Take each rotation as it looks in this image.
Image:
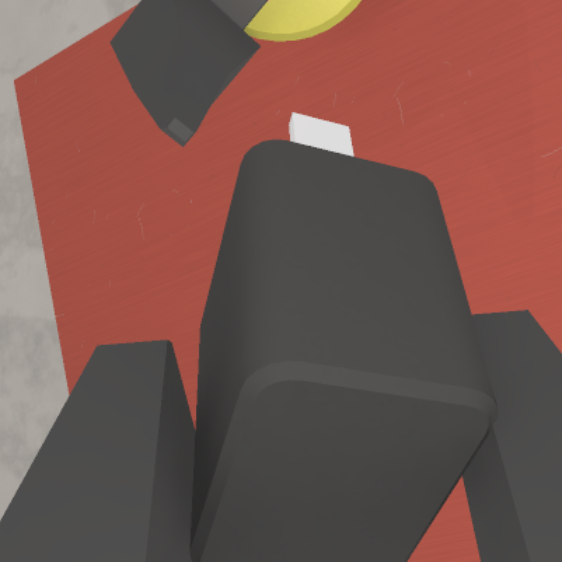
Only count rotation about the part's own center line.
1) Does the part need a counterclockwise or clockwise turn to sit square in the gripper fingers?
Counterclockwise
